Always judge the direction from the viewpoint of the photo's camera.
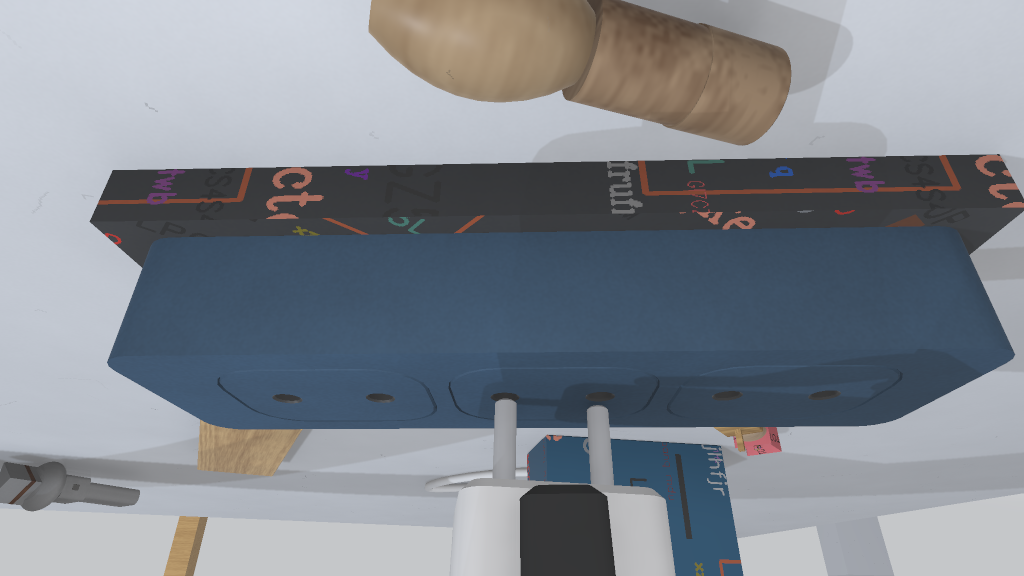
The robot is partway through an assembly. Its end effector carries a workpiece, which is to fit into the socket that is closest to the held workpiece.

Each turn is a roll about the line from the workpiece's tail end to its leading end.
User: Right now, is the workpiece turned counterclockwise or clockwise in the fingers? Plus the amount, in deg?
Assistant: clockwise, 9.6 degrees
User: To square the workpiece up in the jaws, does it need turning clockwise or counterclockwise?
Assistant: counterclockwise
